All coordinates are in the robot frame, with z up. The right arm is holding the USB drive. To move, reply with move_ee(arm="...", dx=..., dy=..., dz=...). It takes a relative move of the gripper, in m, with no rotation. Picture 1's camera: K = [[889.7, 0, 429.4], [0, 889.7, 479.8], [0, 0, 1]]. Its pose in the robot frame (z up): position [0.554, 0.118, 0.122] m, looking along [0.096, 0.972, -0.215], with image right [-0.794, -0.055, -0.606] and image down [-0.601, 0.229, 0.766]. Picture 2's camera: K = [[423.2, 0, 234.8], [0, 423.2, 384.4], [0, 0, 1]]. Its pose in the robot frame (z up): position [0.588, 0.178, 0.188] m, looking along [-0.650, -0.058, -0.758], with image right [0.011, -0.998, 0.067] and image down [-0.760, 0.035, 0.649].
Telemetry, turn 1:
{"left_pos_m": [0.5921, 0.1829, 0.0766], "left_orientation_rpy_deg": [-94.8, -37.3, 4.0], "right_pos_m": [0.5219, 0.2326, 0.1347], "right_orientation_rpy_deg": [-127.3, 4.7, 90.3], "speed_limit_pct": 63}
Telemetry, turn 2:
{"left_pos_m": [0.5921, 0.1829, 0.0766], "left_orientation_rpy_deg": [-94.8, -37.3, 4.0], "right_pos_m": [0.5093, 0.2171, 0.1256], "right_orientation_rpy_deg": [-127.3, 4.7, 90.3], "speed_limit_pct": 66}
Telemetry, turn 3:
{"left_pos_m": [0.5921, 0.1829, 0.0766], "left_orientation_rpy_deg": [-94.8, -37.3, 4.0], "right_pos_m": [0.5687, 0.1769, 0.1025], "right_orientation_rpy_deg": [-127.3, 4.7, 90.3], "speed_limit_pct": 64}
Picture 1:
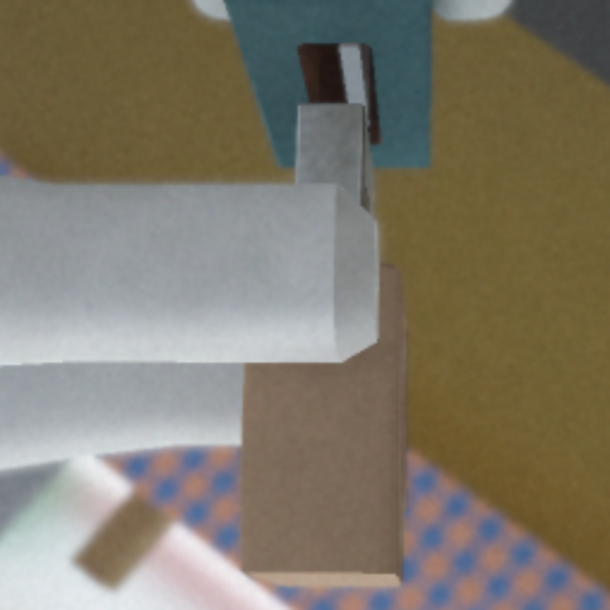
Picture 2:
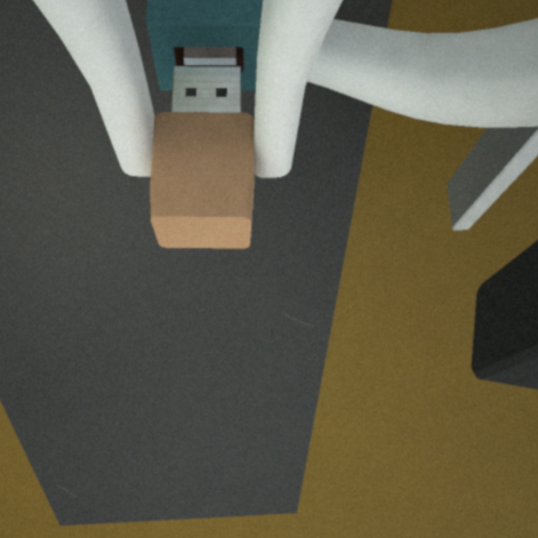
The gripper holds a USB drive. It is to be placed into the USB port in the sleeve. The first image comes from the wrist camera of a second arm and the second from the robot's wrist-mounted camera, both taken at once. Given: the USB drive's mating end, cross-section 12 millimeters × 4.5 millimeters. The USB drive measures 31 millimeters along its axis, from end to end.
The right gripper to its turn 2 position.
move_ee(arm="right", dx=-0.0594, dy=0.0402, dz=0.0231)

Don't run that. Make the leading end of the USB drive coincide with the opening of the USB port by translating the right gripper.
move_ee(arm="right", dx=0.0022, dy=-0.0004, dz=-0.0032)

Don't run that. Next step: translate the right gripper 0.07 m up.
move_ee(arm="right", dx=0.0000, dy=0.0000, dz=0.0700)
